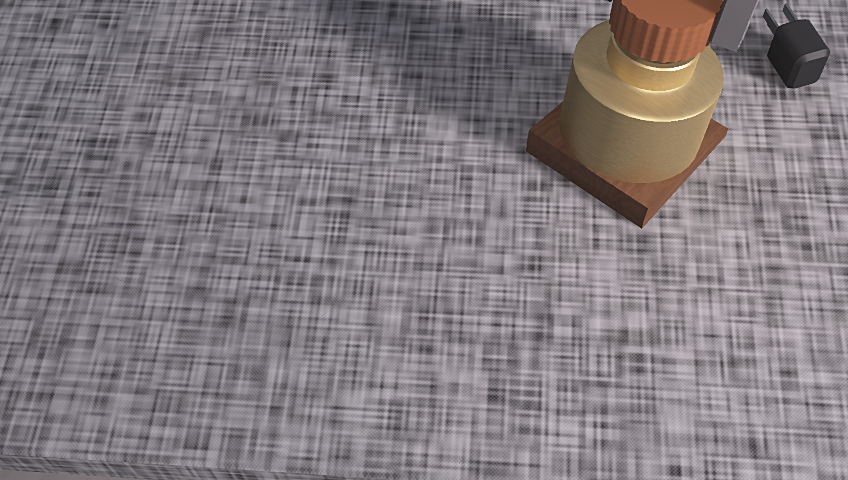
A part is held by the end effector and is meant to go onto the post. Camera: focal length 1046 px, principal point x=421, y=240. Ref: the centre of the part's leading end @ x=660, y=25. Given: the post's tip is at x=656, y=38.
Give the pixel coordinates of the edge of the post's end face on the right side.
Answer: x=699, y=49
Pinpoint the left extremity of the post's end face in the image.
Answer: x=614, y=27
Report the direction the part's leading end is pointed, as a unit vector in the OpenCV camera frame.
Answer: [-0.01, 0.57, 0.82]
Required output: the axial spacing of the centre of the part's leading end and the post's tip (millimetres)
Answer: 8.8
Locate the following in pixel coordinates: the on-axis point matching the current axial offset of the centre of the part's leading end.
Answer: x=660, y=25
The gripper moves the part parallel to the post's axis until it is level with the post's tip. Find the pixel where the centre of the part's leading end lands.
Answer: x=656, y=38
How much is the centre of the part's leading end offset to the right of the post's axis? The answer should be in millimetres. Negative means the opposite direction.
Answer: -0.1
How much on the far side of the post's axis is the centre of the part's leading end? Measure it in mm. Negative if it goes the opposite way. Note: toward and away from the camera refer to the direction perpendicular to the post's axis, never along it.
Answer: -0.4
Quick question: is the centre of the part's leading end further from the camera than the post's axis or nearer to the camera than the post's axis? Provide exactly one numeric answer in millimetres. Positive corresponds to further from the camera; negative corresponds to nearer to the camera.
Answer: -0.4
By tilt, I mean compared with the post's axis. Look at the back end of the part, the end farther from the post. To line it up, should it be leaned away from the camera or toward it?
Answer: Away
